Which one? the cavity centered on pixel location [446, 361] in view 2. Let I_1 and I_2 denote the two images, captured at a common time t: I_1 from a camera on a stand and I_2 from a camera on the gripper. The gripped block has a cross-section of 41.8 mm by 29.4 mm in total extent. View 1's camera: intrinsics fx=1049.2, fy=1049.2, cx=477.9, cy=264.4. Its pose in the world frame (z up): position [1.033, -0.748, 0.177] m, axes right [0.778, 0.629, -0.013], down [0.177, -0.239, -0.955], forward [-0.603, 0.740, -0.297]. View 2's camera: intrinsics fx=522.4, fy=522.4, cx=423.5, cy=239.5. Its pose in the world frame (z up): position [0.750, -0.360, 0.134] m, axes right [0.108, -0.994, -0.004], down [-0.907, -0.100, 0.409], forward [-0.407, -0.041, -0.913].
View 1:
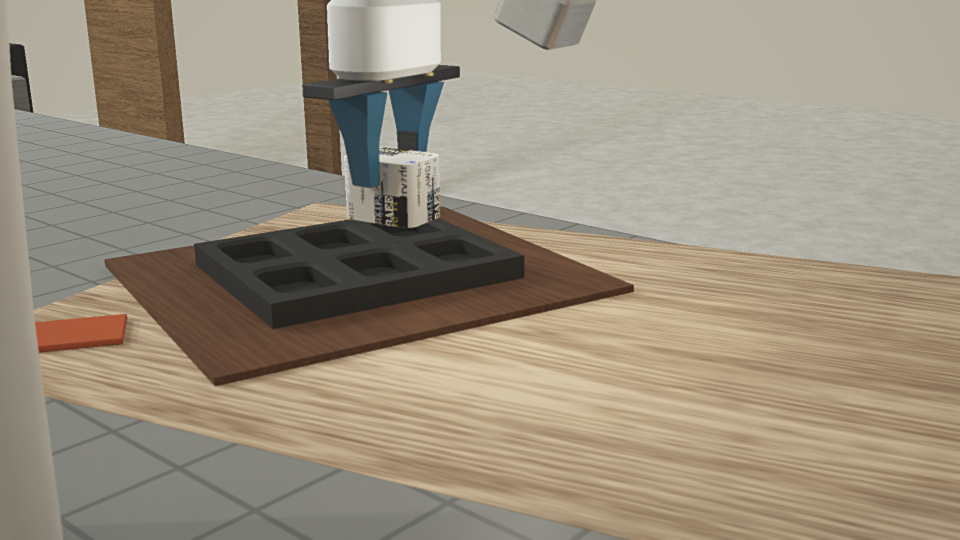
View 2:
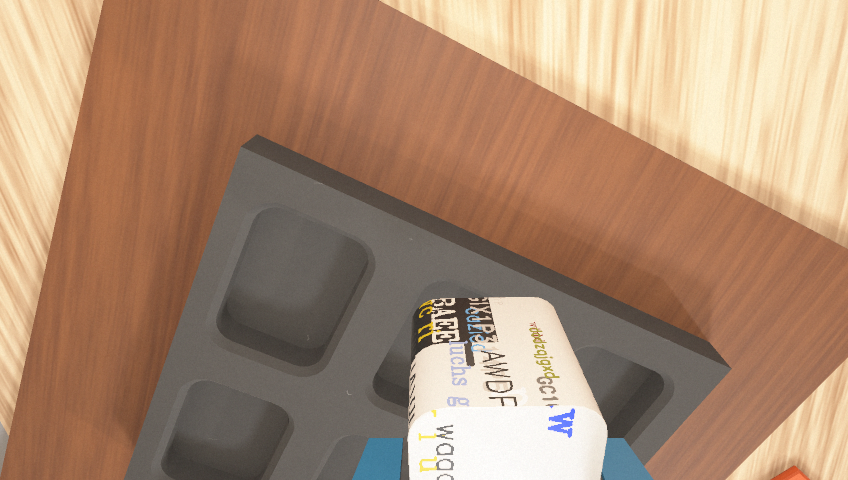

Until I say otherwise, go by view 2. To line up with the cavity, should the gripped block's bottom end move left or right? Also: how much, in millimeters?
Left, 8.0 mm
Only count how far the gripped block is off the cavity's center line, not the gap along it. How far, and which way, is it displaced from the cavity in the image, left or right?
8.0 mm right
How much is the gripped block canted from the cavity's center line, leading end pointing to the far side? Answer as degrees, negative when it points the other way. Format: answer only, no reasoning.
0
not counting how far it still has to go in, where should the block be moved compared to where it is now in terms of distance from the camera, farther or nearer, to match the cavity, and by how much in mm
farther, 14.5 mm
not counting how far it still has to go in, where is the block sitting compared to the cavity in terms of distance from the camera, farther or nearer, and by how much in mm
nearer, 14.5 mm
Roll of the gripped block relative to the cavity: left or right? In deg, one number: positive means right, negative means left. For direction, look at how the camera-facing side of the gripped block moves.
-27
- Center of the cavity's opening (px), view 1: (379, 261)
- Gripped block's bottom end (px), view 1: (393, 216)
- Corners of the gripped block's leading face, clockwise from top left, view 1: (342, 218), (377, 205), (444, 215), (410, 229)
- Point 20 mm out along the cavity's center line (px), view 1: (377, 224)
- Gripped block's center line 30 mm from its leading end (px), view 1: (391, 157)
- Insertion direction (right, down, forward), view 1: [0.01, 0.95, 0.30]
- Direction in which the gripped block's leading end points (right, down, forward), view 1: [0.01, 0.95, 0.31]
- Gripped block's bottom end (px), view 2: (482, 382)
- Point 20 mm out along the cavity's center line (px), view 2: (449, 412)
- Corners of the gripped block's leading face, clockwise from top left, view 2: (410, 298), (559, 295), (544, 454), (416, 457)
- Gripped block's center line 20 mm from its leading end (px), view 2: (494, 455)
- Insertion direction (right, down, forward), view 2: [0.00, -0.41, 0.91]
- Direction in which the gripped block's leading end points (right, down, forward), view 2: [0.00, -0.40, 0.92]
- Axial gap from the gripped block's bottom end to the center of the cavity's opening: 27.6 mm
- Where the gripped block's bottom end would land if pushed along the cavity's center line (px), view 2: (472, 313)
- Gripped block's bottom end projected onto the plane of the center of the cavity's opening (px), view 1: (395, 269)
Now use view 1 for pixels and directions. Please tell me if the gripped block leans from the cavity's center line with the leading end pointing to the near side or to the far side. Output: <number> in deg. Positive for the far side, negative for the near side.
+1
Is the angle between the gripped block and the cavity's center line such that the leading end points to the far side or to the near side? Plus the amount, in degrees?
Far side, 1°
